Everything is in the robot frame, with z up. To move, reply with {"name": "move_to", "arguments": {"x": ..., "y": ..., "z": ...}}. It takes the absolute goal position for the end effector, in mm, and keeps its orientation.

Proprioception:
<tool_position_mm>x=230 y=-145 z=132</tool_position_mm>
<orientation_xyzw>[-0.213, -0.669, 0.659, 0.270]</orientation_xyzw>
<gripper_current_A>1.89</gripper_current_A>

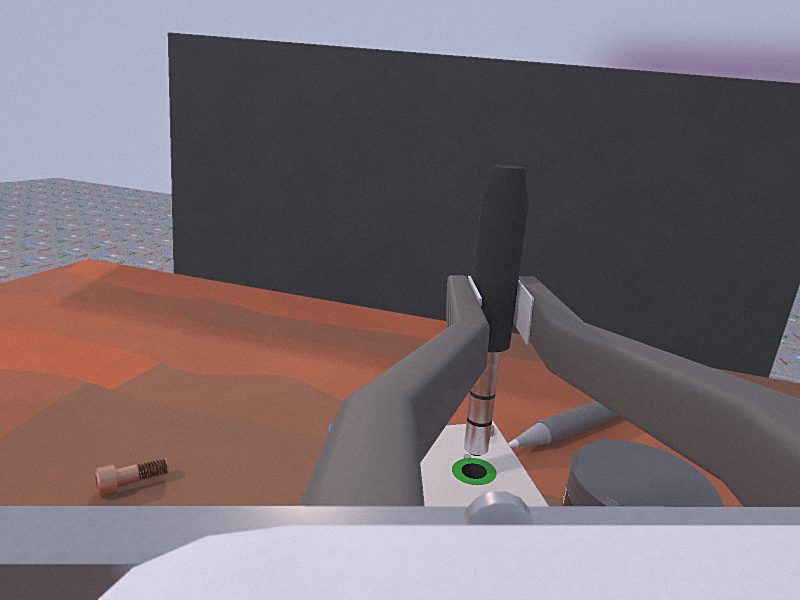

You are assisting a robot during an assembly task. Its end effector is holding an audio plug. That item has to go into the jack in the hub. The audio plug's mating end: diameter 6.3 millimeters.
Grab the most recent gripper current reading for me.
1.89 A

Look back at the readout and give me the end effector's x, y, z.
x=230 y=-145 z=132

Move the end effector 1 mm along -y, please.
{"name": "move_to", "arguments": {"x": 230, "y": -146, "z": 132}}
